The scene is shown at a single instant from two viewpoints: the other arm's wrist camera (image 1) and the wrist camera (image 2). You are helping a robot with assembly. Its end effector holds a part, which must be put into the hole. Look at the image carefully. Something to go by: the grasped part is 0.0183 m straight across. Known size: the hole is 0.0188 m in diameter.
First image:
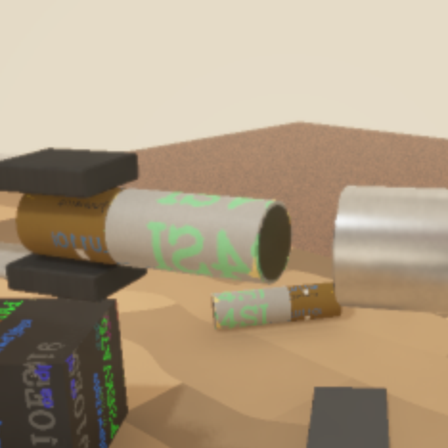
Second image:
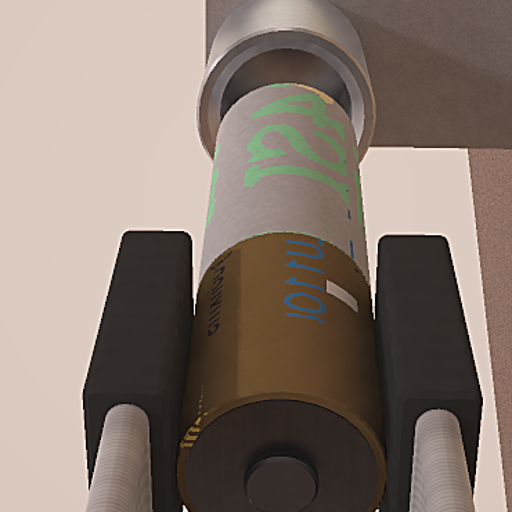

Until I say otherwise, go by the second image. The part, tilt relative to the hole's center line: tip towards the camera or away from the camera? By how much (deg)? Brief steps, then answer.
Tip at [286, 147]
50 mm back along its center line: [282, 374]
If it were straight, that would be at [284, 300]
The difference has a component of 76.9 px away from the camera
At about 9.65 px/mm, that's 76.9 / 9.65 = 8.0 mm
Its tail end leans asin(8.0 / 50) = 9° that way, so its tip points towards the camera
So: Towards, 9 degrees
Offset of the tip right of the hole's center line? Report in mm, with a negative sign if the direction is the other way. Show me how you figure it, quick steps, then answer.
Tip at [286, 147], hole at [286, 116]
Gap along the axis ≈ 15.1 mm
Pushed straight in, it lands at [286, 116]
Its miss has a component of 0.9 px right
Scale that way ≈ 7.1 px/mm
Offset = 0.9 / 7.1 = 0.1 mm
So: 0.1
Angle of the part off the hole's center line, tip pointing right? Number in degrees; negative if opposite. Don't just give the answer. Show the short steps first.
Tip at [286, 147]
50 mm back along its center line: [282, 374]
If it were straight, that would be at [284, 300]
The difference has a component of 0.1 px left
At about 10.6 px/mm, that's 0.1 / 10.6 = 0.0 mm
Its tail end leans asin(0.0 / 50) = 0° that way
So: 0
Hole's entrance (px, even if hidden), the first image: [344, 246]
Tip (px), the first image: [275, 242]
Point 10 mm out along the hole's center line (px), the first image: [298, 243]
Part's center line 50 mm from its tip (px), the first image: [89, 222]
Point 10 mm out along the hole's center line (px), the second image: [285, 136]
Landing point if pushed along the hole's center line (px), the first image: [344, 246]
